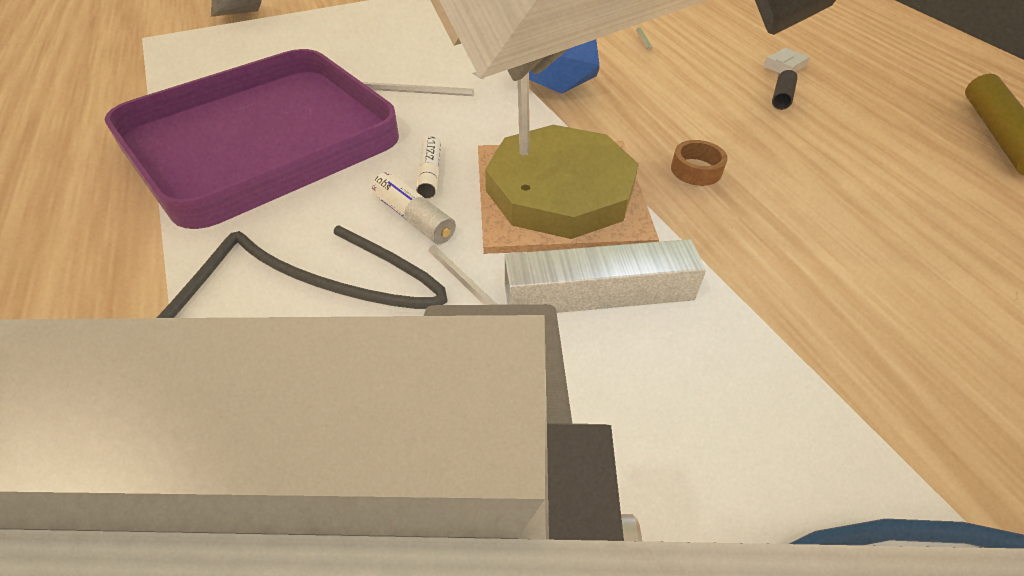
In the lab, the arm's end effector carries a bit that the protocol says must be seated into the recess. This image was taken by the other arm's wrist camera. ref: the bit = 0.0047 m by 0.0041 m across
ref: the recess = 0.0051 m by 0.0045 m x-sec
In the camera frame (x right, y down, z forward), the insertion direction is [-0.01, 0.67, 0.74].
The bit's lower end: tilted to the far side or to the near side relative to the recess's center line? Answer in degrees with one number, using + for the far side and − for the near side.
2.0
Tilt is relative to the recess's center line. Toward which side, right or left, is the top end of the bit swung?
left
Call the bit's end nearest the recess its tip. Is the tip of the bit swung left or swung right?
It's swung right.
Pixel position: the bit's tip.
[524, 153]
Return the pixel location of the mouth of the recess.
[525, 187]
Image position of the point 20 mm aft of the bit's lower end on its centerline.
[523, 114]
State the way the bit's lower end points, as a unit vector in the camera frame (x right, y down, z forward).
[0.03, 0.65, 0.76]
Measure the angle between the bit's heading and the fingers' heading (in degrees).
39.5 degrees
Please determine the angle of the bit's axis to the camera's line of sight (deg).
53.9 degrees
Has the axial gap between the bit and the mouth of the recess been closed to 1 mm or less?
No
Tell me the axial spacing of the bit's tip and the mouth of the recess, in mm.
19.9 mm
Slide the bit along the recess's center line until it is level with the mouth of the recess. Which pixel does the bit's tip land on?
[523, 188]
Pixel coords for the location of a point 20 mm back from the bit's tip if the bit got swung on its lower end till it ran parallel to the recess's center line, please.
[525, 113]
